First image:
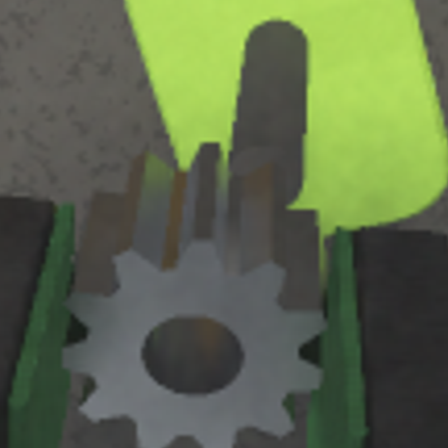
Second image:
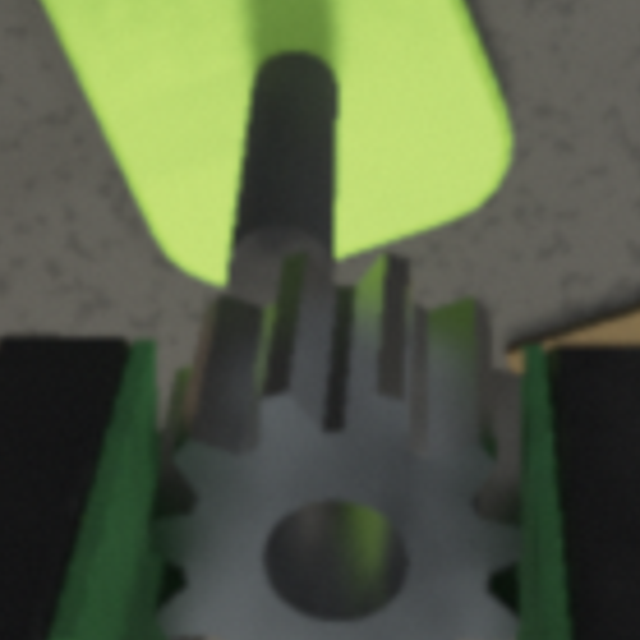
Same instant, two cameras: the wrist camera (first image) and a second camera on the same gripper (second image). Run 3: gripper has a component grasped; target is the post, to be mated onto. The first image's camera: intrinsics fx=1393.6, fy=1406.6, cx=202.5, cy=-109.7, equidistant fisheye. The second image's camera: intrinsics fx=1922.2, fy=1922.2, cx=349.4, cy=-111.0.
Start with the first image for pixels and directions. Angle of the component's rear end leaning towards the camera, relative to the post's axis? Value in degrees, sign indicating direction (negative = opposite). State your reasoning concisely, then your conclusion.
If it were straight, the component would be seen about 33° from end-on
It's seen about 34° from end-on
Its rear end leans 34 - 33 = 1° away from the camera, so its leading end points towards the camera
Answer: -1
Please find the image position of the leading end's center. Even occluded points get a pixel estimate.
(201, 250)
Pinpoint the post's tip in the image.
(264, 180)
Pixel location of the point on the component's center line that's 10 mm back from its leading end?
(196, 308)
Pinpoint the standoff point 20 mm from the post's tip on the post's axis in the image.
(254, 280)
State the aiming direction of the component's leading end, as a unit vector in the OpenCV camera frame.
[0.05, -0.32, 0.95]
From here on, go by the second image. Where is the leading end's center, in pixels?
(349, 403)
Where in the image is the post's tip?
(280, 275)
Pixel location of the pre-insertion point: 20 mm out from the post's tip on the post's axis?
(268, 421)
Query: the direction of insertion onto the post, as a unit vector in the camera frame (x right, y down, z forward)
[0.01, -0.33, 0.95]
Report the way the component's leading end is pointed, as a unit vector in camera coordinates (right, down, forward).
[0.05, -0.32, 0.95]
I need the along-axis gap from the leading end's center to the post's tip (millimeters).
16.7
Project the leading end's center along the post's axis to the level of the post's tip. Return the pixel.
(350, 283)
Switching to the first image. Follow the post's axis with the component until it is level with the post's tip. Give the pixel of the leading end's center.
(215, 169)
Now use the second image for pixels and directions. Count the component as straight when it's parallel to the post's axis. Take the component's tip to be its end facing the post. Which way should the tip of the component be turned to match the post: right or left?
Left
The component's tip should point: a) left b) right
a
